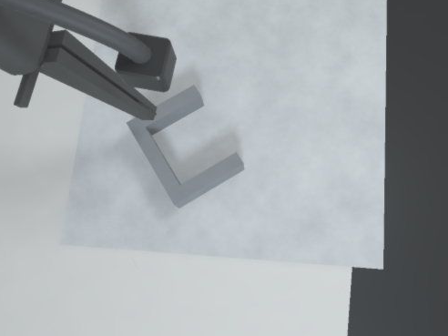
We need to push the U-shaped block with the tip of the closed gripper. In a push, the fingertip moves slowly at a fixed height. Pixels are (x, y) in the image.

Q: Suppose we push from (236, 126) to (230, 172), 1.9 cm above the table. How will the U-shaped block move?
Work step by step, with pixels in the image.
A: In the image, it goes mostly down.
The center of mass is at (178, 151).
The push's line passes right of the center of mass.
Pushing down, right of the center of mass, turns it clockwise.
Answer: It slides, and turns clockwise by about 15° (seen from above).
